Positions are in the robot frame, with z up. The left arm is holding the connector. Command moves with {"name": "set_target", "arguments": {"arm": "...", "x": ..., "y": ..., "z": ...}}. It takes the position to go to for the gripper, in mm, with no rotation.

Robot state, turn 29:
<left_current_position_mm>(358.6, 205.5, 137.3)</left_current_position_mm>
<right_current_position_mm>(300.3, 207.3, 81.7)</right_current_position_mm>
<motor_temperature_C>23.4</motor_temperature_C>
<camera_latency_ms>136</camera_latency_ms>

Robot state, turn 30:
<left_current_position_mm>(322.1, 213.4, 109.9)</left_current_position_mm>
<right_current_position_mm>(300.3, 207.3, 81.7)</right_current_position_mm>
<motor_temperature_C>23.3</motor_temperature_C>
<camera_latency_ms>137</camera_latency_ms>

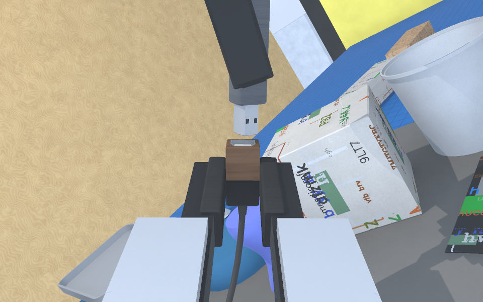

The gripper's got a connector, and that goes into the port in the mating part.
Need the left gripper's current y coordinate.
213.4 mm

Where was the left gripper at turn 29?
(358.6, 205.5, 137.3)

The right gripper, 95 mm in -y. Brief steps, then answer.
Now at (300.3, 207.3, 81.7)
Move by (0.0, -95.0, 0.0)
x: 300.3 + 0.0 = 300.3
y: 207.3 - 95.0 = 112.3
z: 81.7 + 0.0 = 81.7
Answer: {"name": "set_target", "arguments": {"arm": "right", "x": 300.3, "y": 112.3, "z": 81.7}}

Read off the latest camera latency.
137 ms
